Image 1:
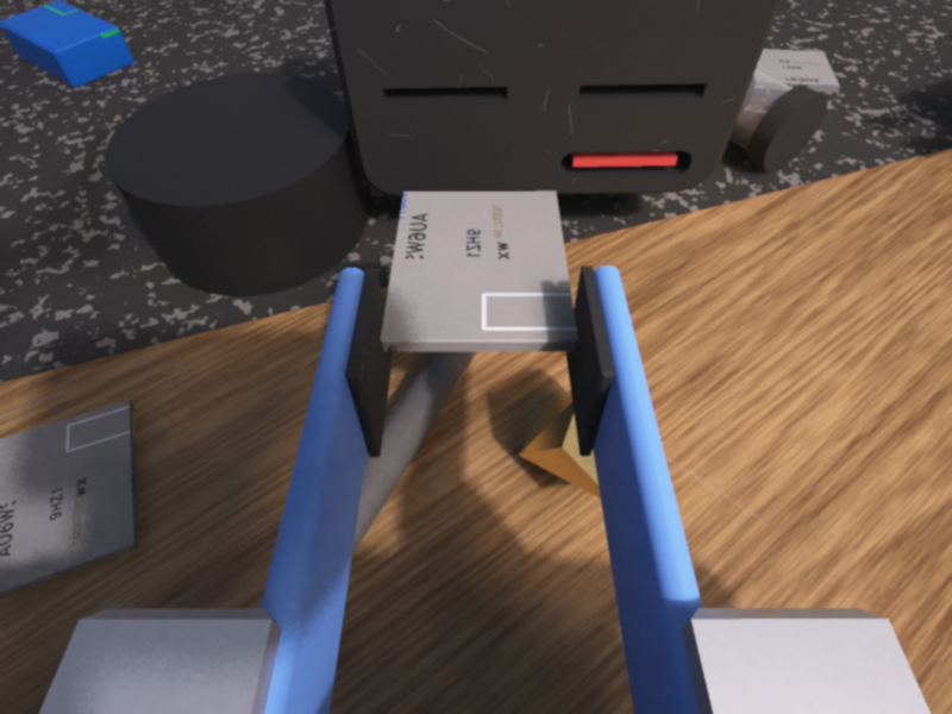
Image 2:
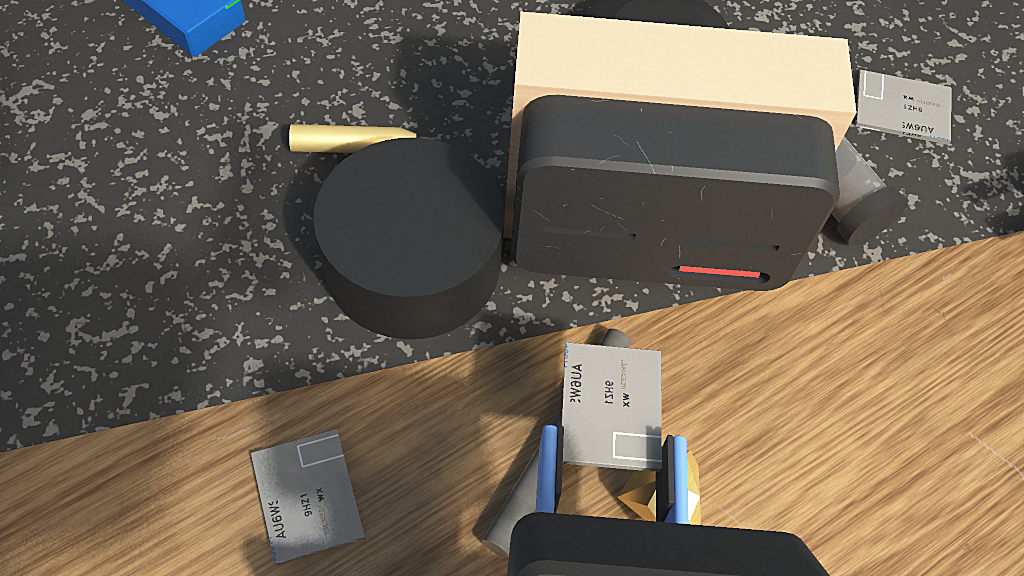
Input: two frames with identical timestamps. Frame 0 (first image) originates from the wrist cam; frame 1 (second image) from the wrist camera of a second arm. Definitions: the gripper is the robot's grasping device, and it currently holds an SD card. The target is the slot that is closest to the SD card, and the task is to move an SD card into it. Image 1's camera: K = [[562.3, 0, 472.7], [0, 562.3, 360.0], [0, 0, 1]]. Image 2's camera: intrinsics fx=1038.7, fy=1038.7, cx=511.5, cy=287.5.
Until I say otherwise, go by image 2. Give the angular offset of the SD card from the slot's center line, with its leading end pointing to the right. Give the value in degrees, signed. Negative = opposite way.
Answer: 0
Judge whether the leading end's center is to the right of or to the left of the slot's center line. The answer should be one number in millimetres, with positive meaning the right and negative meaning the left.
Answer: 6.8
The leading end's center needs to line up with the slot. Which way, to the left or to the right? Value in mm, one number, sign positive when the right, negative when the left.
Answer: -6.8
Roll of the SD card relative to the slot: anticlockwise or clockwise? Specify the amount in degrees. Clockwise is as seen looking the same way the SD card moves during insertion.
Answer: 0°
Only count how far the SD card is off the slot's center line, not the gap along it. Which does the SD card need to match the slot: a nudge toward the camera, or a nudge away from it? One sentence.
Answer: It needs a nudge away from the camera.
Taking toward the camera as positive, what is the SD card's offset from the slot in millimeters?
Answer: 0.9 mm
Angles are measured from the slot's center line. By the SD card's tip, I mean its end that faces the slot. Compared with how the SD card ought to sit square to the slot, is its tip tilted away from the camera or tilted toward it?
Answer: Away from the camera
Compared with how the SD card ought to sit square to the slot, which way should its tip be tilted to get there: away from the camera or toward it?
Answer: Toward it
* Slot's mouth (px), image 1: [445, 94]
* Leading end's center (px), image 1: [479, 196]
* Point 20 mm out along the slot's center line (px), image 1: [441, 152]
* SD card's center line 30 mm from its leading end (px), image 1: [479, 334]
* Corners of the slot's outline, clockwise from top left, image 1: [382, 88], [507, 86], [507, 100], [384, 102]
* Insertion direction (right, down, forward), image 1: [0.00, -0.80, 0.60]
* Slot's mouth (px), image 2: [589, 233]
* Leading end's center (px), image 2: [612, 348]
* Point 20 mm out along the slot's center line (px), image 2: [587, 297]
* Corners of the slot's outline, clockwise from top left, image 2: [544, 226], [636, 234], [634, 239], [543, 232]
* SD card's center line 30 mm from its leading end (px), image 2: [610, 458]
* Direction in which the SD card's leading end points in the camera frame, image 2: [0.07, -0.84, 0.54]
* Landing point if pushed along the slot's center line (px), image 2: [615, 231]
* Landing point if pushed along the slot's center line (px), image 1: [478, 85]
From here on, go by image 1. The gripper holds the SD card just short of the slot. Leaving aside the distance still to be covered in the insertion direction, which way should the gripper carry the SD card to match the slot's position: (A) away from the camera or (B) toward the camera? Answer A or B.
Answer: A
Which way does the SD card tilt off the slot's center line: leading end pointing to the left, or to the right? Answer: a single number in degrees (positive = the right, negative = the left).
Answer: 1
